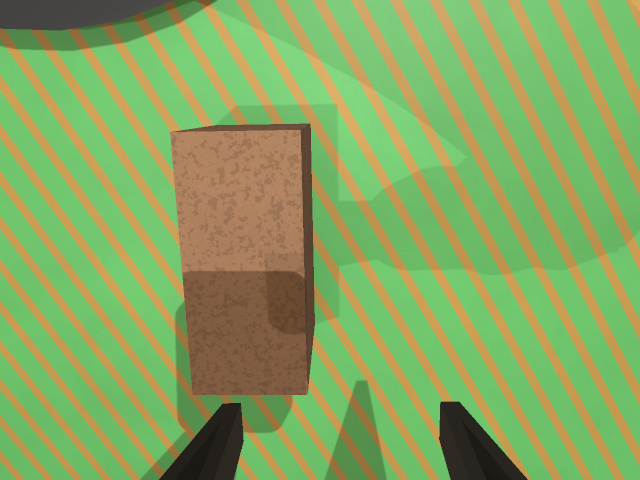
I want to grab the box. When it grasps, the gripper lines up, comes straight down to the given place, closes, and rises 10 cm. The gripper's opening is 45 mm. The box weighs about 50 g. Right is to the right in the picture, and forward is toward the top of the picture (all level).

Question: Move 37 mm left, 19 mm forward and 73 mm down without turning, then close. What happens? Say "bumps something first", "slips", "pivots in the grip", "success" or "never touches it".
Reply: bumps something first

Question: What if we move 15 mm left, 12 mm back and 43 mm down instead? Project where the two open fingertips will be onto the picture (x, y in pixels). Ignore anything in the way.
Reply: (220, 375) and (363, 373)

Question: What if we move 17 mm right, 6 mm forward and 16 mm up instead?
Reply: (311, 443) and (544, 441)

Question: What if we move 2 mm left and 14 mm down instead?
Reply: (245, 390) and (423, 389)

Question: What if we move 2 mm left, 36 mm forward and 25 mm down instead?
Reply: (247, 242) and (422, 238)

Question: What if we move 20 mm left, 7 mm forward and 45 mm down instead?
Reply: (202, 316) and (347, 314)

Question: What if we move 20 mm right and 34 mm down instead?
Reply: (330, 355) and (486, 353)
